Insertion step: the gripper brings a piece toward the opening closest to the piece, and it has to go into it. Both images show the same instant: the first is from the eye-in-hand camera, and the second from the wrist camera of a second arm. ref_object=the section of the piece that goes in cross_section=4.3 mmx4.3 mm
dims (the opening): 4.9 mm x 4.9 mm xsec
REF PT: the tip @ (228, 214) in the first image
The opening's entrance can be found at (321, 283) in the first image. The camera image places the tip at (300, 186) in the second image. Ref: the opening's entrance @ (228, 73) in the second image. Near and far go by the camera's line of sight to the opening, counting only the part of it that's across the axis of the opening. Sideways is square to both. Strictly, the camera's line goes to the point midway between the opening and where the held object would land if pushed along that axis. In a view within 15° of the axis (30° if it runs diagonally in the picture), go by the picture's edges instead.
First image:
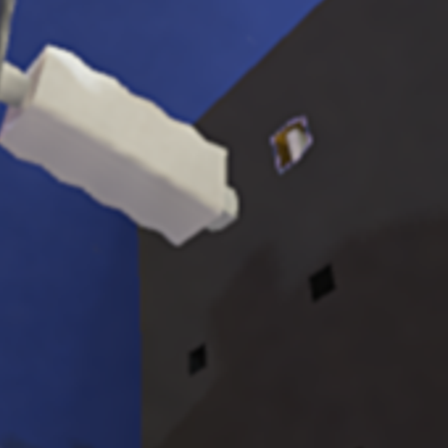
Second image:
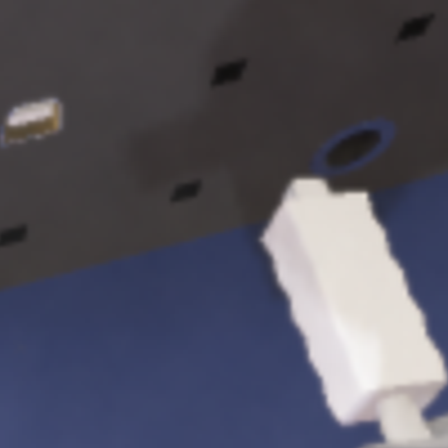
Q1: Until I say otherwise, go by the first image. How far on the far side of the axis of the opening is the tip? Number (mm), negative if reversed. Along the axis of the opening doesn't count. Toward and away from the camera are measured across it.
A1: -1.4
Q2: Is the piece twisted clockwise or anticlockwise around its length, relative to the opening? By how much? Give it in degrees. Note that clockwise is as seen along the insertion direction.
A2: Hard to tell from this view: somewhere between 8° clockwise and 25° anticlockwise. A closer look or another angle would help.
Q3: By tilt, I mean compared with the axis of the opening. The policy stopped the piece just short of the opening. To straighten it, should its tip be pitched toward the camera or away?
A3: Its tip should be pitched away from the camera.
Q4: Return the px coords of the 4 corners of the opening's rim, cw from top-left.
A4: (308, 277), (330, 262), (336, 289), (312, 303)
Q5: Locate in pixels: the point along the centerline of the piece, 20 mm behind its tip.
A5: (106, 140)
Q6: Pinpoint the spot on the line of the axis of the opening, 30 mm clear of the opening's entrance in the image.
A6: (170, 209)
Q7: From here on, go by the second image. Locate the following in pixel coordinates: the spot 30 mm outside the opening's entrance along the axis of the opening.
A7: (326, 244)
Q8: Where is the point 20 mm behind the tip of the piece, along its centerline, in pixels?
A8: (356, 316)
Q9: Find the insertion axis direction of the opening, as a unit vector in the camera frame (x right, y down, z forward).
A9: [-0.29, -0.80, 0.52]
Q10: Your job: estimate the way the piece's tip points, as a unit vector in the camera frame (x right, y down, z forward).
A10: [-0.18, -0.82, 0.54]
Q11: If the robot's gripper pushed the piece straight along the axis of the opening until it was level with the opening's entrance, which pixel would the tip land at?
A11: (228, 60)
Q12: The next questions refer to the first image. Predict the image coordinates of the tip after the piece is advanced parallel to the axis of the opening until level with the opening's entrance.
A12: (335, 269)
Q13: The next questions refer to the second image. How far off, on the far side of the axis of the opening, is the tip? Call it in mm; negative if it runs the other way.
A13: -3.0
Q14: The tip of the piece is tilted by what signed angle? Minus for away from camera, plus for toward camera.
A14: -4°
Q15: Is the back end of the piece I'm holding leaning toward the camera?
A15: Yes.
